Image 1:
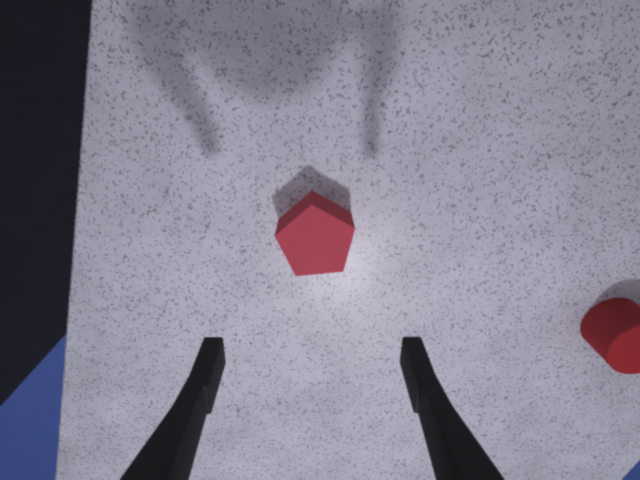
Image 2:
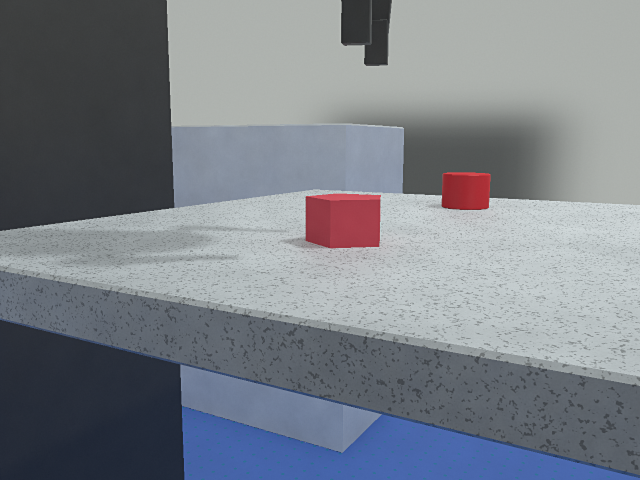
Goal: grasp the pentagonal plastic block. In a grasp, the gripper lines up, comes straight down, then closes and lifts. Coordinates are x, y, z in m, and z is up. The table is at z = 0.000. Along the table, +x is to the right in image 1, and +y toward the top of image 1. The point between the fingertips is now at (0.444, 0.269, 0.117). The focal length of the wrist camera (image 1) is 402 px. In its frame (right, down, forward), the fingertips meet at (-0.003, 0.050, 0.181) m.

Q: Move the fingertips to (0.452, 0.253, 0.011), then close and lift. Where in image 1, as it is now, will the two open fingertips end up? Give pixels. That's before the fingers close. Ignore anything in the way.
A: (268, 269) and (380, 269)

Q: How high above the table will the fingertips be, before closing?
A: 0.011 m

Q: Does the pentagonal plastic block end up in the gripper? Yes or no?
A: No

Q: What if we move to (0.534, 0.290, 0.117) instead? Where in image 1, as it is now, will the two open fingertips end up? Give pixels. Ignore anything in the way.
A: (429, 309) and (611, 309)

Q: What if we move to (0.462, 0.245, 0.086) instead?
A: (274, 347) and (419, 347)

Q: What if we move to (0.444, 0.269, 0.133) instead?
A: (216, 376) and (408, 376)

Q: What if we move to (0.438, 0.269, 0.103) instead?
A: (218, 332) and (383, 331)
